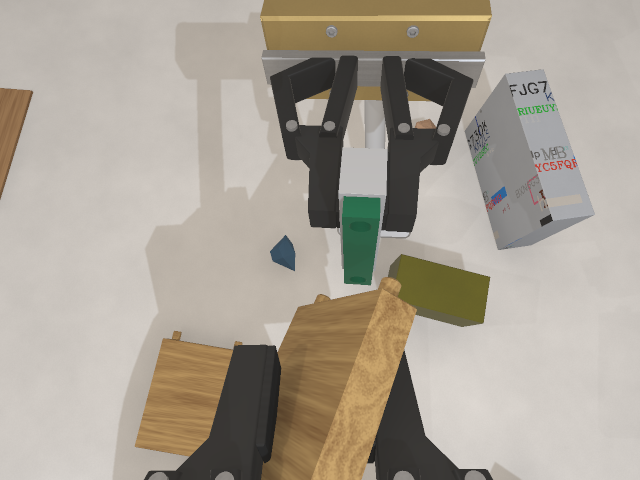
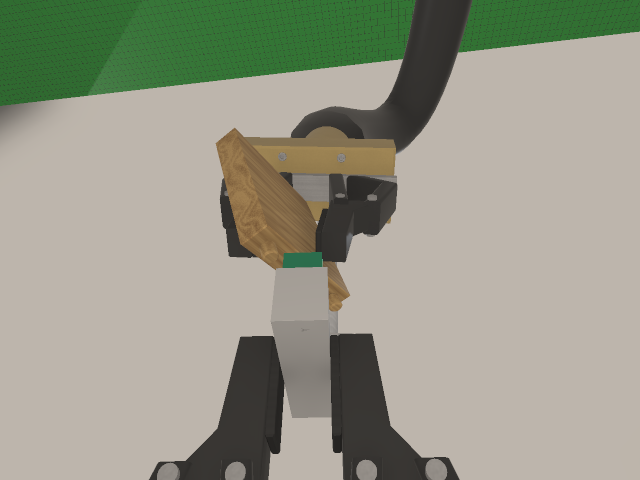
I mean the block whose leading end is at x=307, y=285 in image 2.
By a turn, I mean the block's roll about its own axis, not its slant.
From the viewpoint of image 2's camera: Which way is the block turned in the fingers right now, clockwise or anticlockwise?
Anticlockwise
